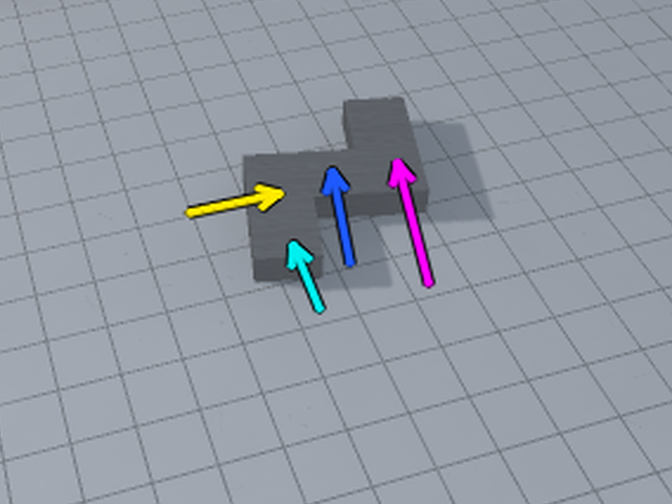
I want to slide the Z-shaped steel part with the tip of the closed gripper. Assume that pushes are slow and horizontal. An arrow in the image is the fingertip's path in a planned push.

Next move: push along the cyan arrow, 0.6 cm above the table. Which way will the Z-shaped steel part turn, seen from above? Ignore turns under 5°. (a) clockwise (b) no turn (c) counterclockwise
a
